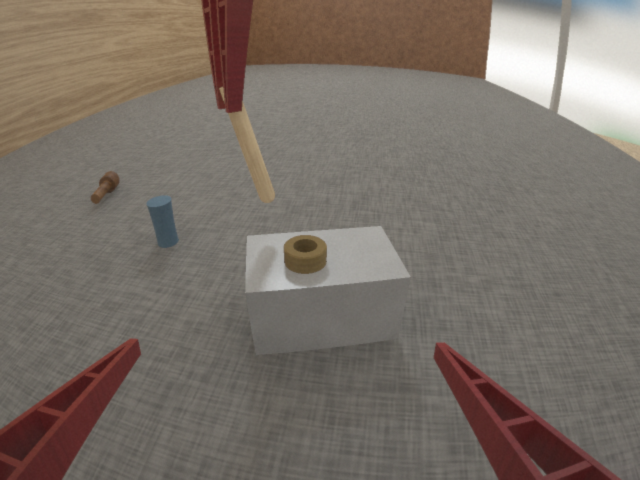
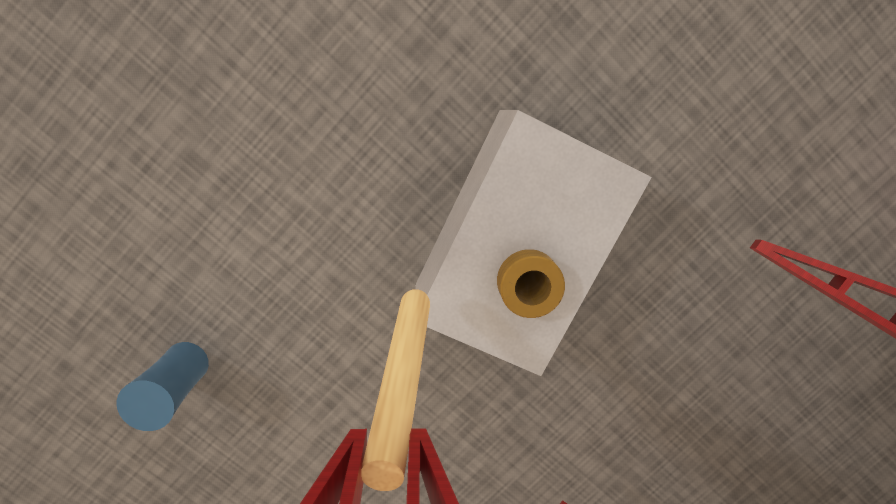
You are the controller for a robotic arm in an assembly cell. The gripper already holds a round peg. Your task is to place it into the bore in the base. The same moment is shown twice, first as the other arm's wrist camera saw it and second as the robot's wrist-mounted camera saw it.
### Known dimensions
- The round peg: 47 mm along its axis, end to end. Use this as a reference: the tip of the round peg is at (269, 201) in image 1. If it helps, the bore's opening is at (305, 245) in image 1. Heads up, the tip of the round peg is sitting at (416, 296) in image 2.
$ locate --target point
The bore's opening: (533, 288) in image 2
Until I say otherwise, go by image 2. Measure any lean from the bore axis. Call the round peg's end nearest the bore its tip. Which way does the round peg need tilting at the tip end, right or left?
Left
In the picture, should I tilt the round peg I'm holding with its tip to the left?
Yes
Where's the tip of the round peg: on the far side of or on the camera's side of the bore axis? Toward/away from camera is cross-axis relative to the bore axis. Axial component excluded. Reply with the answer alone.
Camera's side
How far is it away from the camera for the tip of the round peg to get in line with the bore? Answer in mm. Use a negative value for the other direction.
7.6
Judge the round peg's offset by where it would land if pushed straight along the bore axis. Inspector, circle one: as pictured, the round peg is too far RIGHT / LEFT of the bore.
Left
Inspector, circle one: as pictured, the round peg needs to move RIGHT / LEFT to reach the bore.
Right
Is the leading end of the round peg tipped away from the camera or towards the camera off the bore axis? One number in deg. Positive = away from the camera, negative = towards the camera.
-12
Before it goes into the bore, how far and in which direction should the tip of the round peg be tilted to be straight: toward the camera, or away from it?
12° away from the camera
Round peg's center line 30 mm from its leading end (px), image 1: (243, 129)
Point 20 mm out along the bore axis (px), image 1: (304, 190)
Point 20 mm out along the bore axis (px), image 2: (553, 320)
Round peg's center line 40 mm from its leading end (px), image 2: (389, 439)
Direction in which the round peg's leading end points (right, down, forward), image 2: [0.06, -0.47, 0.88]
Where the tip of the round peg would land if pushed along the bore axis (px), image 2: (417, 287)
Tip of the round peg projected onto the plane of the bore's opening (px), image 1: (270, 215)
